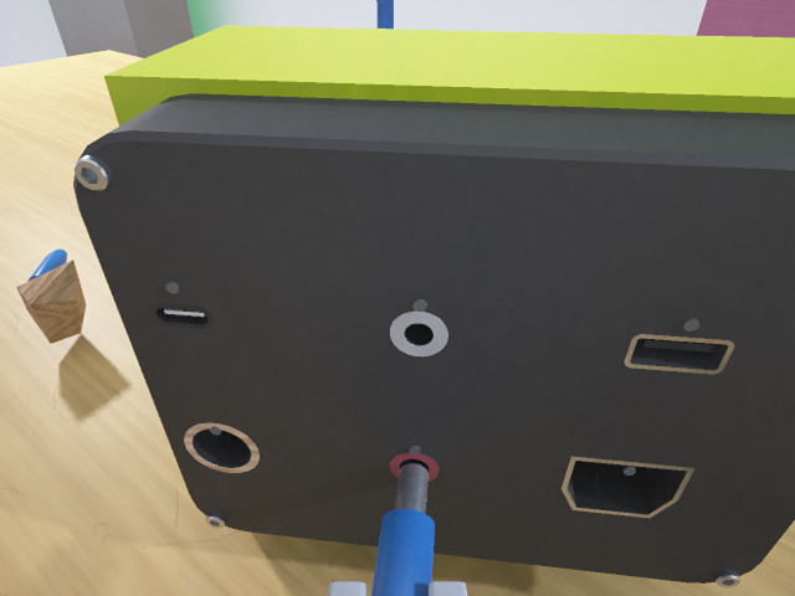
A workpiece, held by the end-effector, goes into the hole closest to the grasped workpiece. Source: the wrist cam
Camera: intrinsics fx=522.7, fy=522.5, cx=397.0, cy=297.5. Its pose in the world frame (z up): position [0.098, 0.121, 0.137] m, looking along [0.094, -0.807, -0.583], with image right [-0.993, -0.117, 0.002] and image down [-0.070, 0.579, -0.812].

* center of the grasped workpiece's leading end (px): [414, 469]
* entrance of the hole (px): [414, 468]
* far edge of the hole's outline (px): [413, 477]
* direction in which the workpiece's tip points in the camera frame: [0.12, -0.59, 0.80]
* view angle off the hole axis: 54°
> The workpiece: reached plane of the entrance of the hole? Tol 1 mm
yes
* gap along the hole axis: 0.2 mm
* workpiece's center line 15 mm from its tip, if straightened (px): [406, 545]
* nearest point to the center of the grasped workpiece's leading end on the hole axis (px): [414, 469]
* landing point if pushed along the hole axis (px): [414, 468]
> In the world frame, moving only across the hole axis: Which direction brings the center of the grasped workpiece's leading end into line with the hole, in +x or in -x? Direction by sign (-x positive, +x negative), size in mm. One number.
0.0
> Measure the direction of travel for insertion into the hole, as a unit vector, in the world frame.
[0.00, -1.00, 0.00]
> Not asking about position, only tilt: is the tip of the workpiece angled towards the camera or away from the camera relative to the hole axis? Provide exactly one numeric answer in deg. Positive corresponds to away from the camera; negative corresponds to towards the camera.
-1
